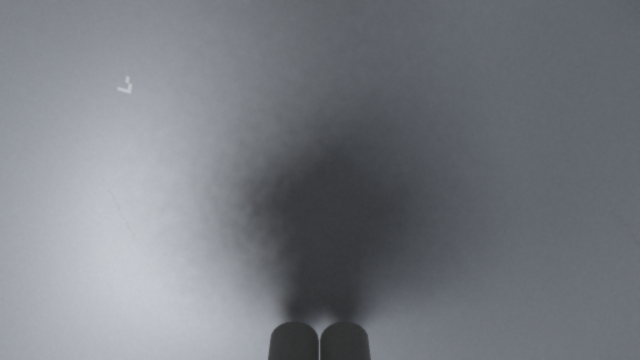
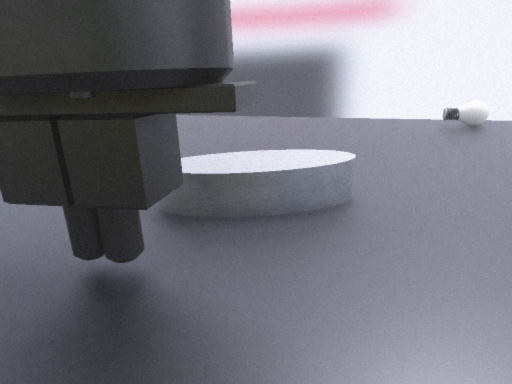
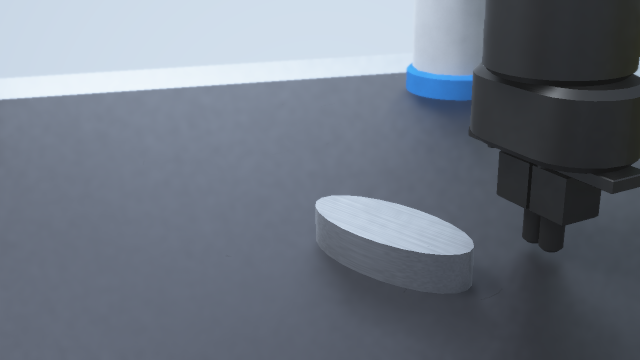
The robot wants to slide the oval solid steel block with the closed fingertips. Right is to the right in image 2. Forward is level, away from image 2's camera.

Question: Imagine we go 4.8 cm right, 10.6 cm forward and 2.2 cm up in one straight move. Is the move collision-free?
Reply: No.
